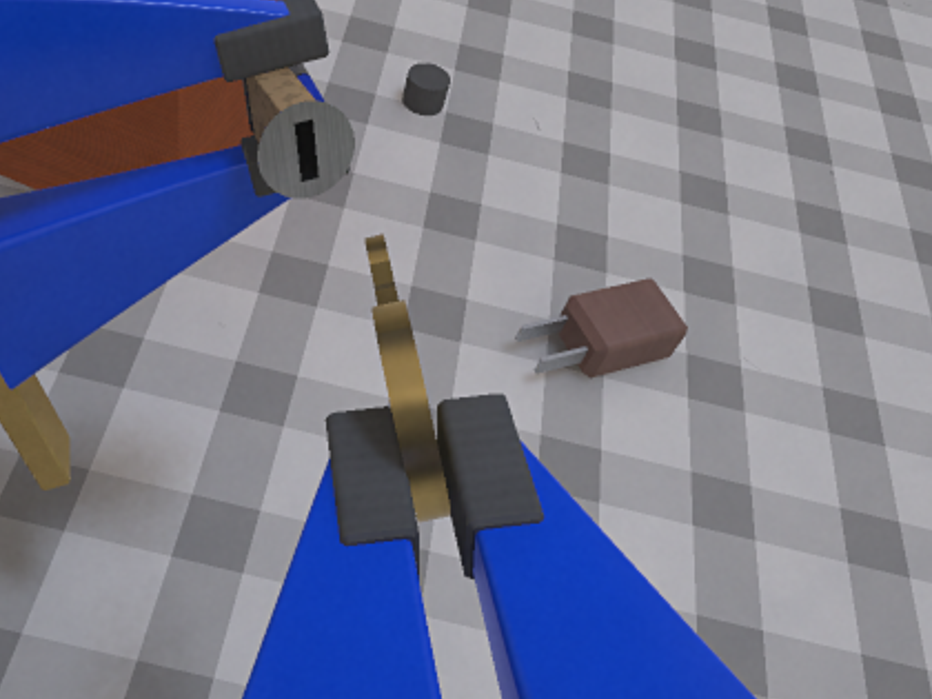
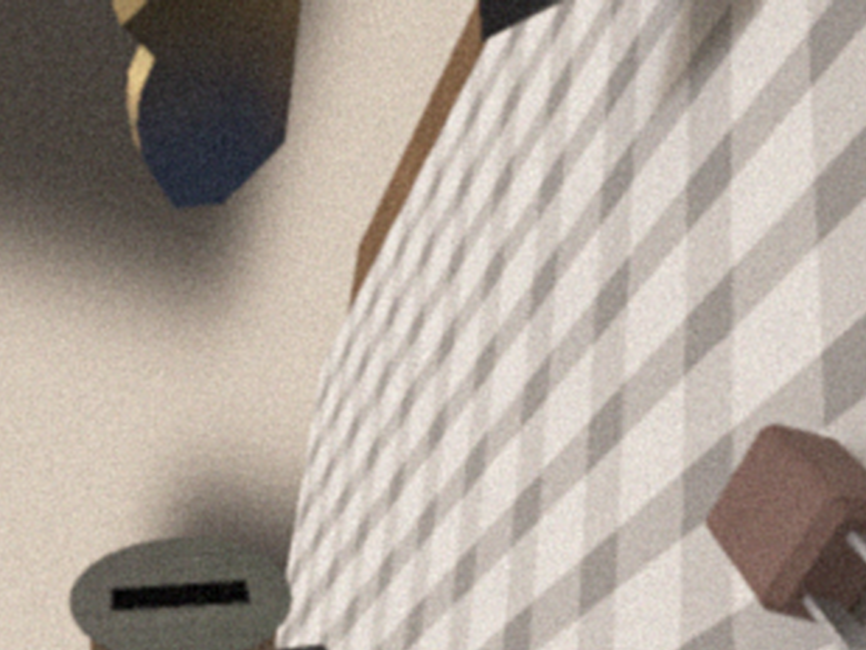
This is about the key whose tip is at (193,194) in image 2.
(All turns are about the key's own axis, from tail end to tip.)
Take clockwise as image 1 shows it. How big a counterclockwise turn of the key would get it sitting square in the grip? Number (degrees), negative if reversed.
-8
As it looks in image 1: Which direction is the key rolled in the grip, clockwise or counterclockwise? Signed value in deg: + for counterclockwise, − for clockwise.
8
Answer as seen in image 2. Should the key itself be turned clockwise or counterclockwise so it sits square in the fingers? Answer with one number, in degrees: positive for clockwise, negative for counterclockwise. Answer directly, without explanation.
8
